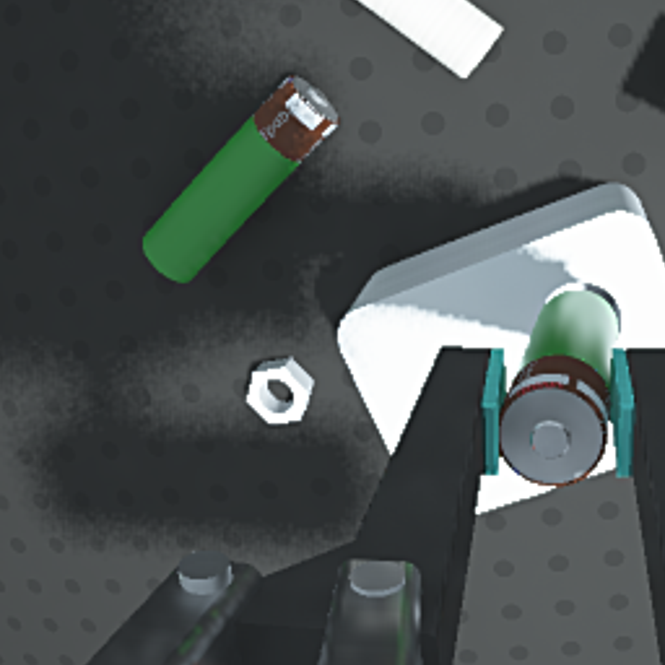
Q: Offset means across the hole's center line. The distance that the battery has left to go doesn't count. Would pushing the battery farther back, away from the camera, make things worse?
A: No
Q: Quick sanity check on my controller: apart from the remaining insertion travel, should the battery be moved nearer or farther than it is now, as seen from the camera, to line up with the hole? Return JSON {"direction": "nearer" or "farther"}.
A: {"direction": "farther"}
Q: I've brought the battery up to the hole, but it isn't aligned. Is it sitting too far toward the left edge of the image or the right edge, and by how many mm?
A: The left edge, 1 mm
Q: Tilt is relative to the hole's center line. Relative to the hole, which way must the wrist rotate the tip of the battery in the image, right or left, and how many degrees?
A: Left, 5 degrees
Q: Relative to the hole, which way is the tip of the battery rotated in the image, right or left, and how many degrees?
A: Right, 5 degrees
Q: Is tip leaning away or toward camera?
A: away
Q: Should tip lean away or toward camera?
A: toward
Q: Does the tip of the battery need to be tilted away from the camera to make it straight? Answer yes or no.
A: no
